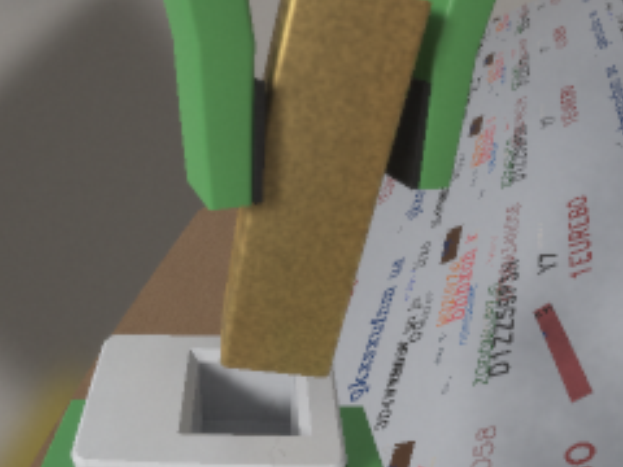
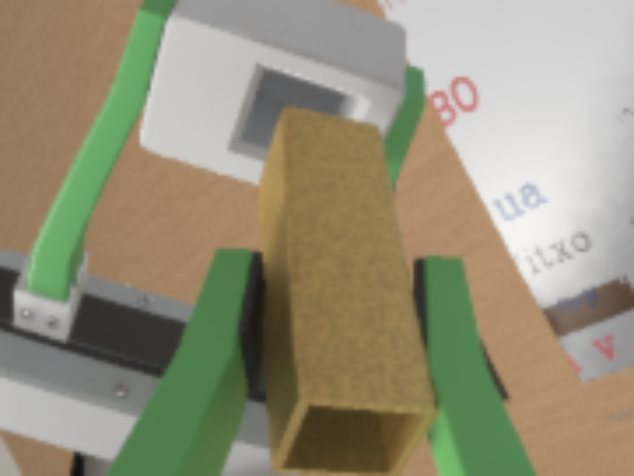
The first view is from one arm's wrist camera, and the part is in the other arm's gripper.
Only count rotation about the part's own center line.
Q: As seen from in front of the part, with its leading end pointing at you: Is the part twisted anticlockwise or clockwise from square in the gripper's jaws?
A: Anticlockwise
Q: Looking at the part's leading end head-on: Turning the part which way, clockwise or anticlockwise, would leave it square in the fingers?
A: Clockwise
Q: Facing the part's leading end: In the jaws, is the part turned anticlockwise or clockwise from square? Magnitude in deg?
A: 18 deg anticlockwise
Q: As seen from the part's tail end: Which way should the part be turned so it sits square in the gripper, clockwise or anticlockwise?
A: Anticlockwise
